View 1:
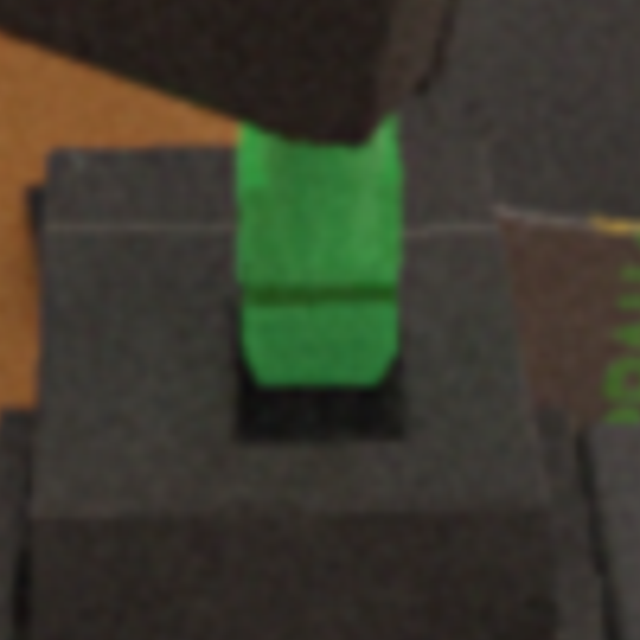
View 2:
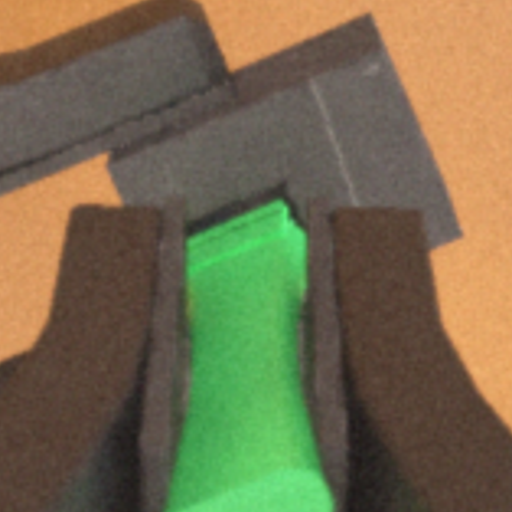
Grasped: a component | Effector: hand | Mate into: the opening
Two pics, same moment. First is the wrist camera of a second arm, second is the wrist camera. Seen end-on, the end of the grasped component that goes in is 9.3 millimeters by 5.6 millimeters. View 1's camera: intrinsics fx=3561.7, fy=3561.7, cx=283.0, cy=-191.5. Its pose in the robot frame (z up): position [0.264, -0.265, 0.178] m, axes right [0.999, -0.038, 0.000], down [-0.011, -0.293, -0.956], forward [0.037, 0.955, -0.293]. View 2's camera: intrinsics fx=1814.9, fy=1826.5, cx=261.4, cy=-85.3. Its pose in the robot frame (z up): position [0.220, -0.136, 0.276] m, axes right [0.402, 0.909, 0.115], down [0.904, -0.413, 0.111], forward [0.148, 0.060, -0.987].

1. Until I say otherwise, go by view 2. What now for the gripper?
It's lined up and straight, so slide it straight in.
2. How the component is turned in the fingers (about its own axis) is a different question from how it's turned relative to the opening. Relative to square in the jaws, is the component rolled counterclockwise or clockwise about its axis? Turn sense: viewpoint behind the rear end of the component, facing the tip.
counterclockwise
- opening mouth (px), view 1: (315, 366)
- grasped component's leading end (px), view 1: (314, 330)
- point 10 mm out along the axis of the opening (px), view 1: (317, 141)
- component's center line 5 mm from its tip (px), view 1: (316, 219)
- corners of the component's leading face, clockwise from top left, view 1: (254, 281), (365, 280), (376, 382), (260, 383)
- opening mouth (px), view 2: (246, 235)
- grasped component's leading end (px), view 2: (246, 240)
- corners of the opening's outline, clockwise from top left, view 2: (182, 226), (282, 183), (310, 244), (210, 287)
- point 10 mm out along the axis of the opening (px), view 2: (246, 274)
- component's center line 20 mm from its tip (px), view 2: (245, 328)
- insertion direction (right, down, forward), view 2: [0.00, -0.16, 0.99]
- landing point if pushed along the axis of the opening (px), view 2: (246, 234)
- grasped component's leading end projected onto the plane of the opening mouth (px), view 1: (313, 366)
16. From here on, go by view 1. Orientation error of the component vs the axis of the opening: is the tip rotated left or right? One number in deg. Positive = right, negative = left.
-0.5
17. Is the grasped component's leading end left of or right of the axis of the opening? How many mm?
0.1 mm left
